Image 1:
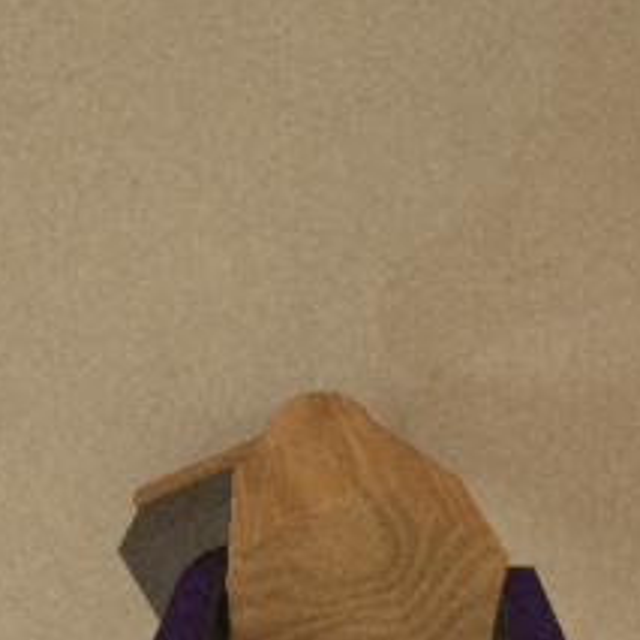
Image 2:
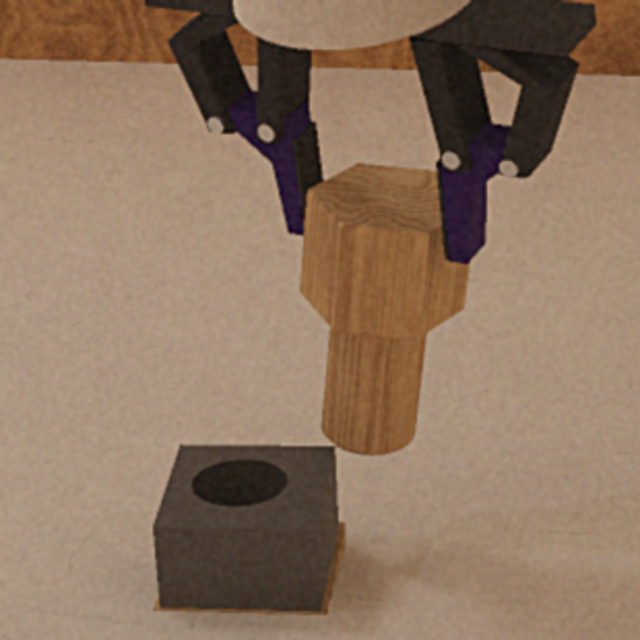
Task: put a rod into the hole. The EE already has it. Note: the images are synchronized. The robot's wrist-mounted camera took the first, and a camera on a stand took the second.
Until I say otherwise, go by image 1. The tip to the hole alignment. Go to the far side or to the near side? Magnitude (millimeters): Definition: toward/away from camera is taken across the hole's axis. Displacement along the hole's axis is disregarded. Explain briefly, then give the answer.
Image 1: tip at (319, 448), hole at (237, 596)
Image 2: tip at (367, 433), hole at (239, 482)
Let g be the gap along the axis, d the offset away from image 1's camera, and s the offset to the right in image 1
s ≈ 11.5 mm
In image 1 it looks -33.1 mm out along the axis: 0.5 g + 0.86 d - 0.05 s = -33.1
In image 2 it looks 10.8 mm out along the axis: 0.87 g - 0.35 d - 0.34 s = 10.8
Solving: g = 1.4 mm, d = -38.6 mm
Final answer: 38.6 mm to the far side
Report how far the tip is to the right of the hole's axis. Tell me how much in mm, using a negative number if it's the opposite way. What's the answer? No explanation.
11.5
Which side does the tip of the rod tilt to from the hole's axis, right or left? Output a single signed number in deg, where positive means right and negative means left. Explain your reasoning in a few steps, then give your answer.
Tip at (319, 448)
50 mm back along its center line: (348, 556)
If it were straight, that would be at (307, 559)
The difference has a component of 39.9 px right
At about 6.32 px/mm, that's 39.9 / 6.32 = 6.3 mm
Its back end leans asin(6.3 / 50) = 7° that way, so its tip points left
Final answer: -7
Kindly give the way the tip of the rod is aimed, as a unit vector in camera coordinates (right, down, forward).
[-0.09, -0.40, 0.91]
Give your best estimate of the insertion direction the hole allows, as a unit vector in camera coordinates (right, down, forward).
[0.04, -0.41, 0.91]
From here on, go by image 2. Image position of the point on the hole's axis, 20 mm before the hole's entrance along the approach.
(235, 415)
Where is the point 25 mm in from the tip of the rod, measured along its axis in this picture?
(375, 353)
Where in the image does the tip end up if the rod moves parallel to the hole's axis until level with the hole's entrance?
(367, 438)
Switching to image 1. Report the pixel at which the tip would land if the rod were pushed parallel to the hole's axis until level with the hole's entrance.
(319, 445)
